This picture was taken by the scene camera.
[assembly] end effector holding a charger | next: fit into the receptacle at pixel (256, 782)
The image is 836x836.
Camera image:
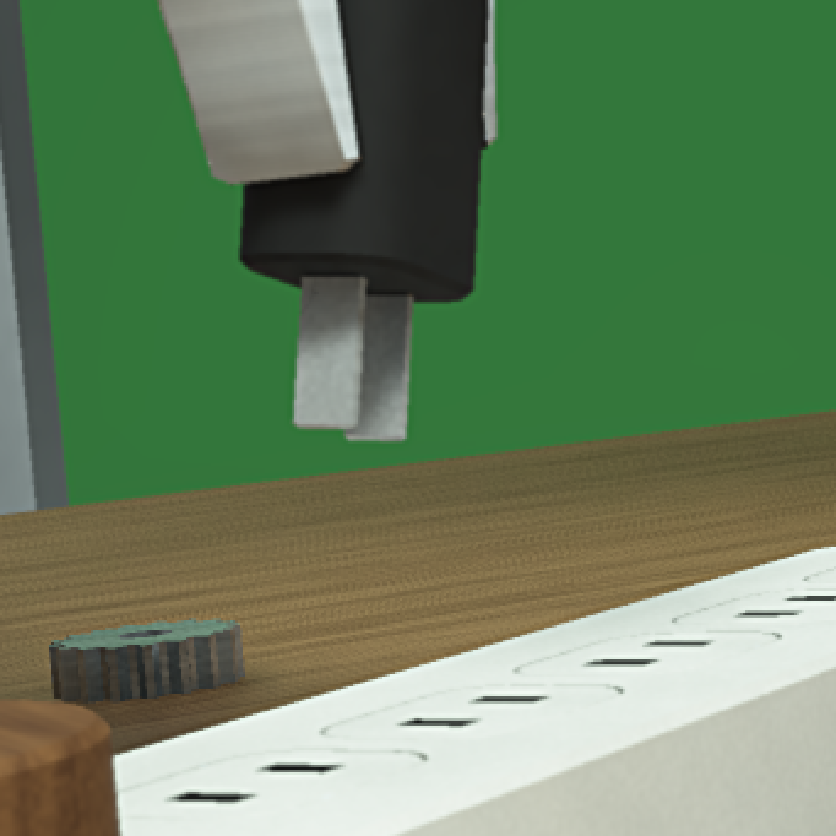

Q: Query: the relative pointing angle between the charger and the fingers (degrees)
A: 15°
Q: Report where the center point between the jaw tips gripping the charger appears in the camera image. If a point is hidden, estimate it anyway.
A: (365, 165)
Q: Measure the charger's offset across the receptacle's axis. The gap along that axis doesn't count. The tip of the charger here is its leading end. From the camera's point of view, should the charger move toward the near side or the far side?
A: Toward the near side.
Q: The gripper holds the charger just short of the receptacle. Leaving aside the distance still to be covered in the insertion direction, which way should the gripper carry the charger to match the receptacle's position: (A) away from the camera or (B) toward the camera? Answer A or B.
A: B
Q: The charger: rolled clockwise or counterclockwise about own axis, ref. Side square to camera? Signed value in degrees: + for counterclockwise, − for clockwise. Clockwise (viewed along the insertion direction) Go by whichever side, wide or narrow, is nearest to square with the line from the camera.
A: -23
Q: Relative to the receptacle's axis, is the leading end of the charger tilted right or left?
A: left
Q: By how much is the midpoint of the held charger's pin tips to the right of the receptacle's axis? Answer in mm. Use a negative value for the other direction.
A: 12.0
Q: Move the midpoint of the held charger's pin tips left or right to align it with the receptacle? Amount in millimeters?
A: left, 12.0 mm
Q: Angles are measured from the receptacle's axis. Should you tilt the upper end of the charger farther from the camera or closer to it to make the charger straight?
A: closer
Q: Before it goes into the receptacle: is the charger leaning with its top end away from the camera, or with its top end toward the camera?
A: away
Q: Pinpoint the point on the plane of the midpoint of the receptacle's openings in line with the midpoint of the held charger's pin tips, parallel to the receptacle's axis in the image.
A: (376, 718)
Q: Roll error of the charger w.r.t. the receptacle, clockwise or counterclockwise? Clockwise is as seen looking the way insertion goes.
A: counterclockwise
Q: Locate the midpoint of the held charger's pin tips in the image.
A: (350, 434)
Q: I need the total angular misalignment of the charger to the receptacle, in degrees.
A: 11°
